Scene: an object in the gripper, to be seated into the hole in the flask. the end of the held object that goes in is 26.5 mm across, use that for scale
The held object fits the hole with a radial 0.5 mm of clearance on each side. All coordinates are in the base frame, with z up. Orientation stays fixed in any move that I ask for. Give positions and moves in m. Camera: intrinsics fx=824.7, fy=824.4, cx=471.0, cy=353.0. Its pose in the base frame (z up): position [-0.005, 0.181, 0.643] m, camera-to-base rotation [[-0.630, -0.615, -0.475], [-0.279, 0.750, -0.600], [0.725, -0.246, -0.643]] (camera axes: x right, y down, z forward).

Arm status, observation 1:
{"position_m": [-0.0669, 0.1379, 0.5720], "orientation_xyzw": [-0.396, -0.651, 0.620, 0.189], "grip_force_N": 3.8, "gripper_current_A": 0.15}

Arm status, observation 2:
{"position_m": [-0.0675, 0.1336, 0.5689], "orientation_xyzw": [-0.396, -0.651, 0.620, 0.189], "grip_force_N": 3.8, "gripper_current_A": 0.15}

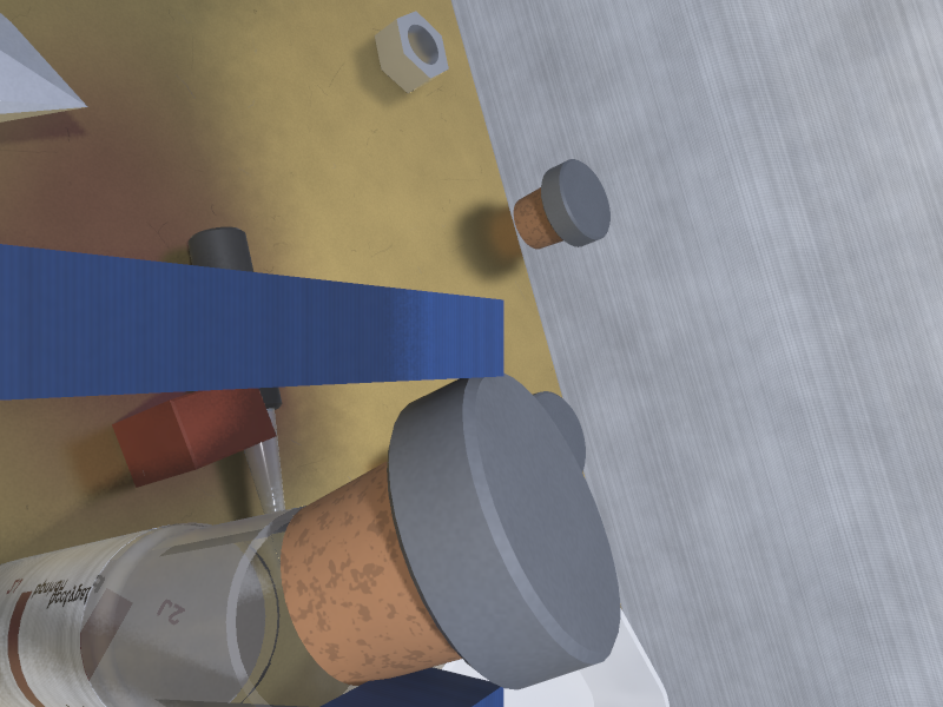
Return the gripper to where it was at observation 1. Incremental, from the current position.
[0.0006, 0.0043, 0.0031]

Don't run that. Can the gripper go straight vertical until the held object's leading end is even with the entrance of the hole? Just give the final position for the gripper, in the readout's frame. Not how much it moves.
[-0.0675, 0.1336, 0.5620]
